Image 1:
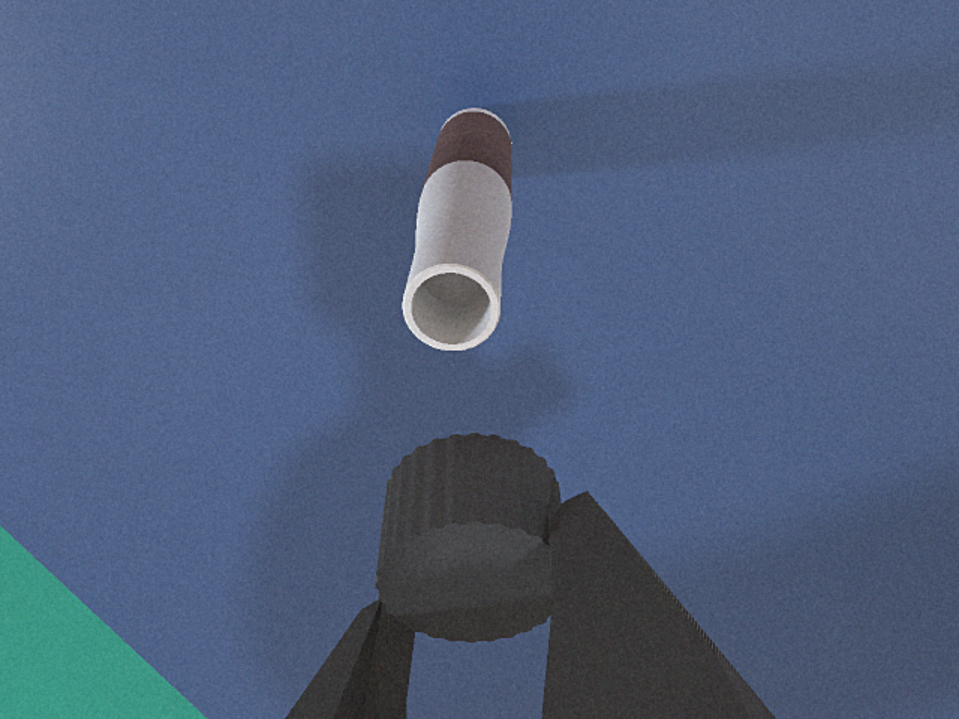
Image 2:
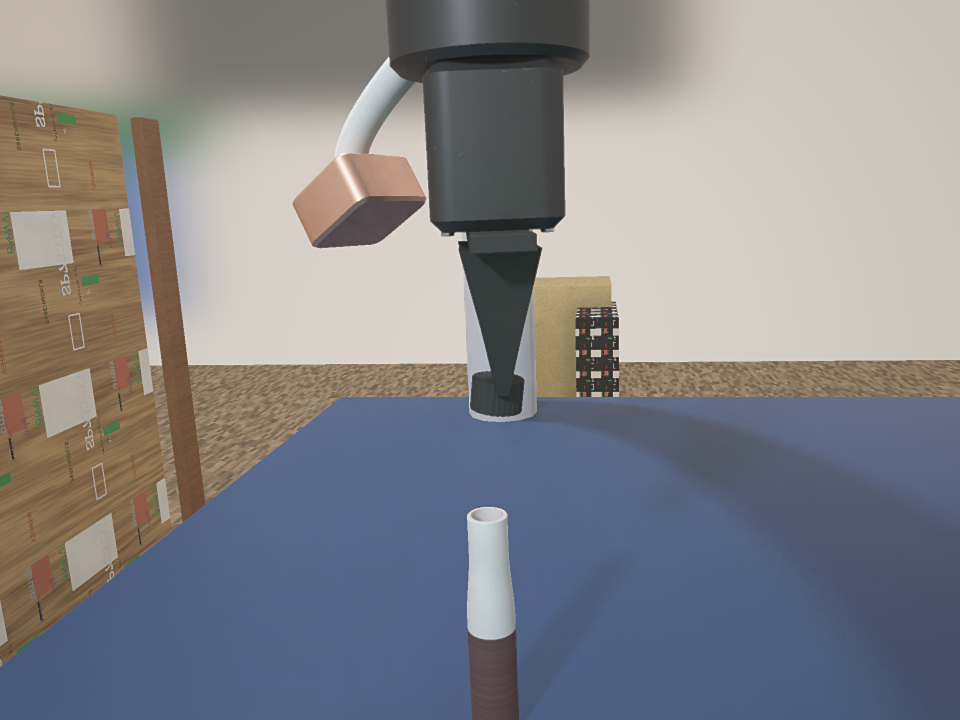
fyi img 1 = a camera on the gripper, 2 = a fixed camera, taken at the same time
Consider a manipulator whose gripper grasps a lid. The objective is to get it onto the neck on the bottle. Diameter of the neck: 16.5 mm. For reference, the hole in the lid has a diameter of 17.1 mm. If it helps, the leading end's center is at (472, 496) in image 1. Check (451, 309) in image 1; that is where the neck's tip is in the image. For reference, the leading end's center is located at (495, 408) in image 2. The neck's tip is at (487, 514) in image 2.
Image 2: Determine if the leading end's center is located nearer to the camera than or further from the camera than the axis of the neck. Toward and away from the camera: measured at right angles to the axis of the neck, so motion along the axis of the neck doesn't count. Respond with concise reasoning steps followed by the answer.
Image 2: leading end at (495, 408), neck at (487, 514)
Image 1: leading end at (472, 496), neck at (451, 309)
Let g be the gap along the axis, d the offset away from image 2's camera, and s the offset to the right in image 2
s ≈ 5.2 mm
In image 2 it looks 41.4 mm out along the axis: 0.92 g + 0.4 d = 41.4
In image 1 it looks 21.9 mm out along the axis: 0.46 g - 0.61 d + 0.65 s = 21.9
Solving: g = 43.8 mm, d = 2.7 mm
Answer: further
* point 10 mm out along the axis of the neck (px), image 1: (447, 338)
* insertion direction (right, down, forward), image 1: [0.02, -0.51, 0.86]
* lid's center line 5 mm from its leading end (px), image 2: (496, 396)
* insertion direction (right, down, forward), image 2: [0.04, 0.98, 0.21]
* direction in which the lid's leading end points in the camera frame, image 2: [-0.08, 0.97, 0.23]
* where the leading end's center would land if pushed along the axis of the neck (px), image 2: (499, 511)
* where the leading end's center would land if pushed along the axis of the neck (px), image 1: (483, 323)
